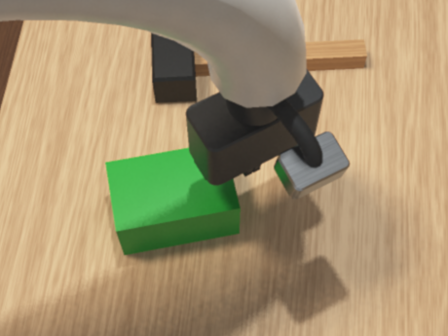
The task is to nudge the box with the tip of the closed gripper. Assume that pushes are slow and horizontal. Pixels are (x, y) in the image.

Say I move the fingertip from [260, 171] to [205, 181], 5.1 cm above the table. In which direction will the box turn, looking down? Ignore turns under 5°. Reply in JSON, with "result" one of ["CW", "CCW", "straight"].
{"result": "straight"}
